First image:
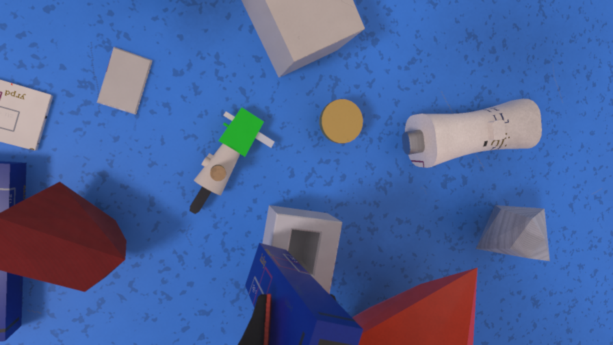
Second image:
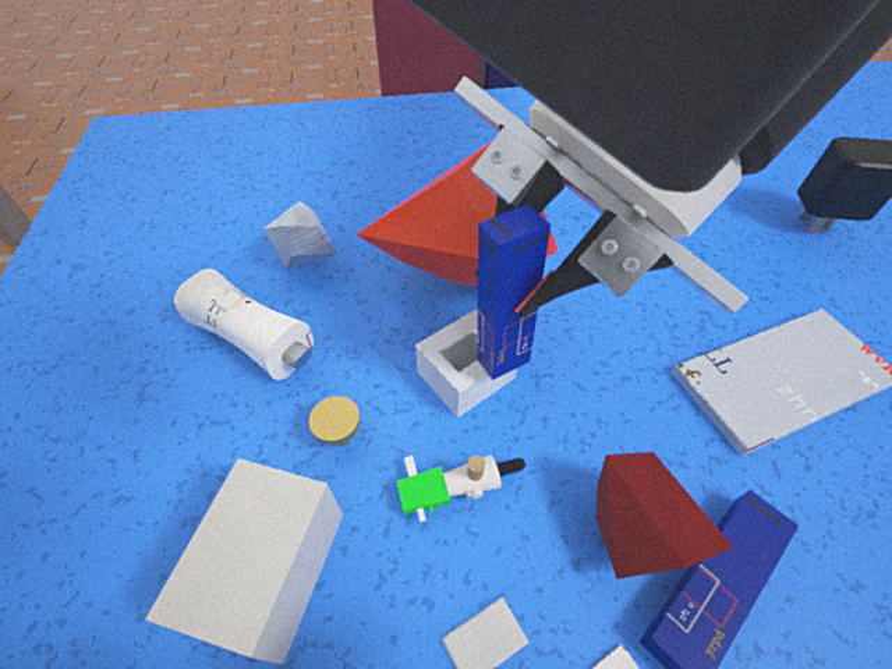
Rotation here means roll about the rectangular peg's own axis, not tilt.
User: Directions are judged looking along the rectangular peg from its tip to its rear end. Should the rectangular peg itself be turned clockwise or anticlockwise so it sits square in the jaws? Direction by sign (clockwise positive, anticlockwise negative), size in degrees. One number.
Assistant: 19

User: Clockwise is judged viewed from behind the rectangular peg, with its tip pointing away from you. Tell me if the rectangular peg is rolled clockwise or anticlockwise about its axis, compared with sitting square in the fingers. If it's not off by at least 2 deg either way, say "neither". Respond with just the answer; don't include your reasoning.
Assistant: clockwise
